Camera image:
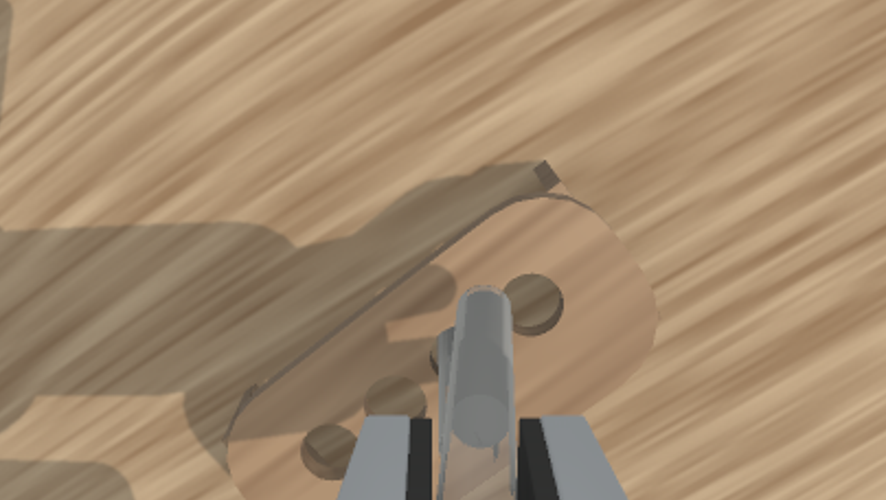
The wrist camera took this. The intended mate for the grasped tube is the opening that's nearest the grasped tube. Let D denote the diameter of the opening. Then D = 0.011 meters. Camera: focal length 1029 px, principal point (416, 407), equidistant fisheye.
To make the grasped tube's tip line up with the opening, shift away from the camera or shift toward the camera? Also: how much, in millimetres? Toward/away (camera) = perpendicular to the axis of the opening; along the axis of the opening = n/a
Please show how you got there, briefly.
Leading end at (484, 308), opening at (531, 305)
Gap along the axis ≈ 15.5 mm
Pushed straight in, it lands at (479, 282)
Its miss has a component of 34.6 px toward the camera
Scale that way ≈ 5.78 px/mm
Offset = 34.6 / 5.78 = 6.0 mm
Answer: 6.0 mm away
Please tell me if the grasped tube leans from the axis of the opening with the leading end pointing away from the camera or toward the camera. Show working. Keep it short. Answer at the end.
If it were straight, the grasped tube would be seen about 17° from end-on
It's seen about 20° from end-on
Its tail end leans 20 - 17 = 3° away from the camera, so its leading end points toward the camera
Answer: toward
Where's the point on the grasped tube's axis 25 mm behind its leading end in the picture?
(481, 374)
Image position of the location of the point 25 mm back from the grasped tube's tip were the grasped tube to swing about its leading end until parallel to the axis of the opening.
(492, 363)
